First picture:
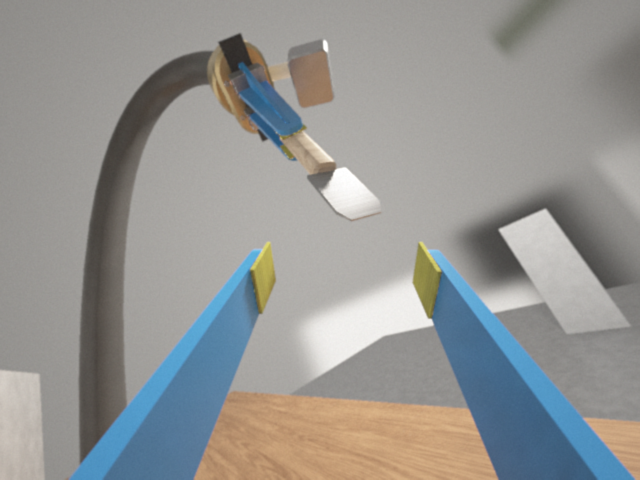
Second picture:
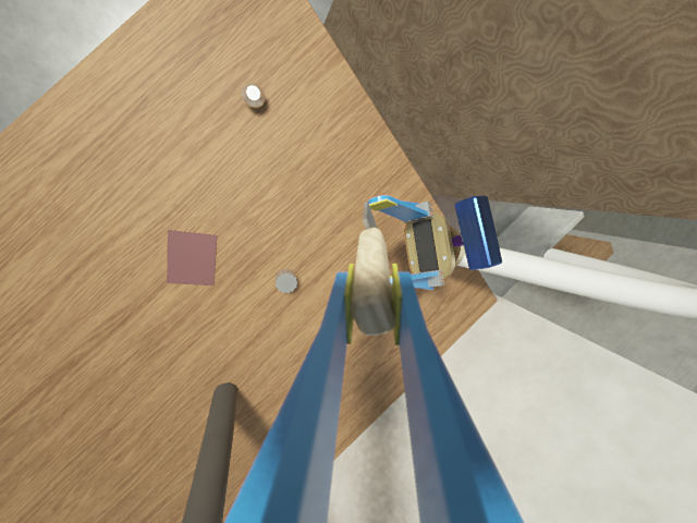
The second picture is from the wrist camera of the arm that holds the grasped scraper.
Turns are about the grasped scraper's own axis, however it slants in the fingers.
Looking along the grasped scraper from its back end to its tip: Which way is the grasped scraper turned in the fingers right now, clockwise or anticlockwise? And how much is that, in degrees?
anticlockwise, 19°
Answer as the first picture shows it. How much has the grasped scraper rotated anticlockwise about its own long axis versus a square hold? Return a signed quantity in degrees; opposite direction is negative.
-19
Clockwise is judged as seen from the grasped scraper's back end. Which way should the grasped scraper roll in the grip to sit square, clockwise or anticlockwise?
clockwise
